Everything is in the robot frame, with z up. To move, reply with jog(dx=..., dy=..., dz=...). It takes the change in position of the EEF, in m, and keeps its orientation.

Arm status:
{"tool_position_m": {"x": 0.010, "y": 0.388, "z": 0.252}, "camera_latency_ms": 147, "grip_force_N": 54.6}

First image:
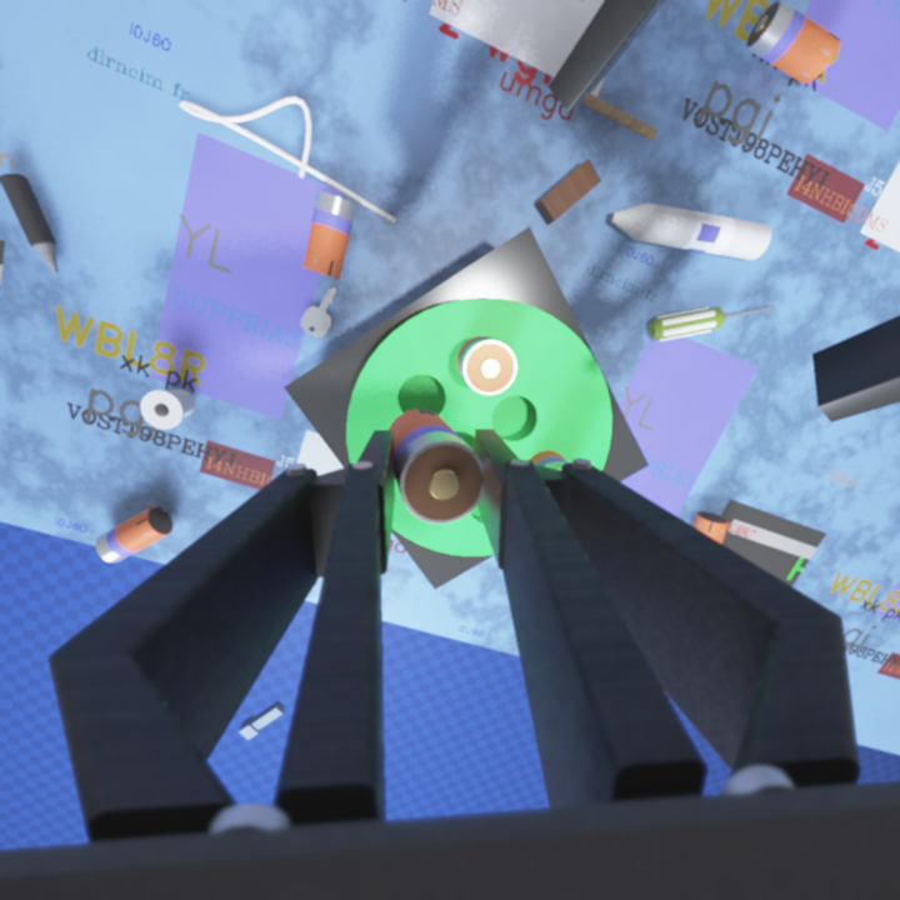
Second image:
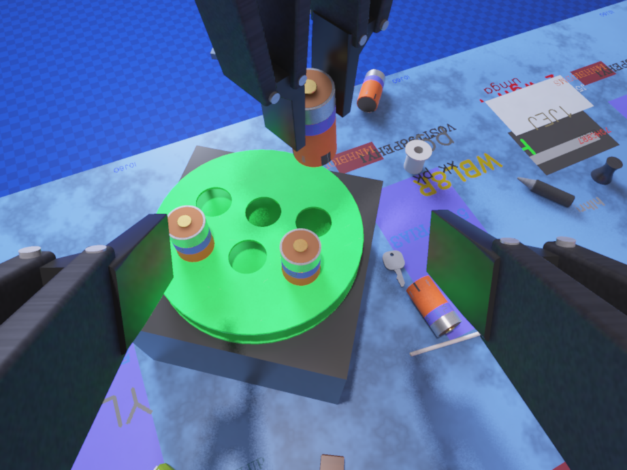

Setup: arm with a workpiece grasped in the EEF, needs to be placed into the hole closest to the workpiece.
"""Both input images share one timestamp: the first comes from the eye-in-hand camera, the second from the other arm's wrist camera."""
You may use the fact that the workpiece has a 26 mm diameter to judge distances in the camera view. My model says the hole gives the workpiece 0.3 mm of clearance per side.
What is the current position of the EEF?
{"x": 0.010, "y": 0.388, "z": 0.252}

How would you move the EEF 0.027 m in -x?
jog(dx=-0.027, dy=0.000, dz=0.000)
